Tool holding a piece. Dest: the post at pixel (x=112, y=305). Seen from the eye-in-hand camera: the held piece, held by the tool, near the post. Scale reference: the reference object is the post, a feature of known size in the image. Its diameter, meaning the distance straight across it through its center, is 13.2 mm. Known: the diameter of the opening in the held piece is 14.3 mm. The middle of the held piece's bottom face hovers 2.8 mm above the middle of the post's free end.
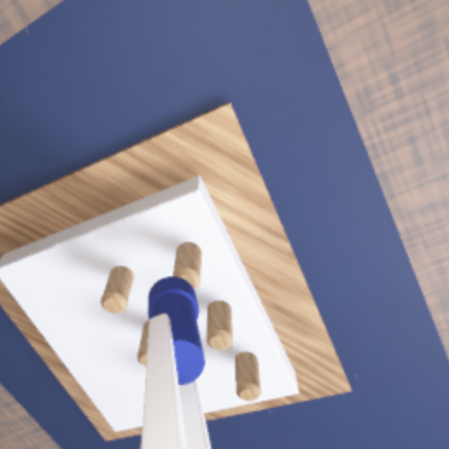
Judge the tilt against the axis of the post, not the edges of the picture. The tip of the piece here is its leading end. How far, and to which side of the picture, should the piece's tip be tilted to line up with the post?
5° to the right
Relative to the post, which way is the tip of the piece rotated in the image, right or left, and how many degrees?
Left, 5 degrees
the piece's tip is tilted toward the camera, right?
no
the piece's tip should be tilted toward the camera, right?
yes
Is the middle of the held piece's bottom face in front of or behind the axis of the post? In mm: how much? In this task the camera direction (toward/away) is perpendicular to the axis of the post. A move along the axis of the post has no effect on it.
In front, 15.2 mm
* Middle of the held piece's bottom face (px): [172, 298]
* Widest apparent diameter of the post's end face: 19 px
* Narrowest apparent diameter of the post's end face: 14 px
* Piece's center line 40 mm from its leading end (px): [177, 347]
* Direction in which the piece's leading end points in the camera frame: [0.01, -0.31, 0.95]
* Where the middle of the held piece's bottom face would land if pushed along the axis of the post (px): [172, 294]
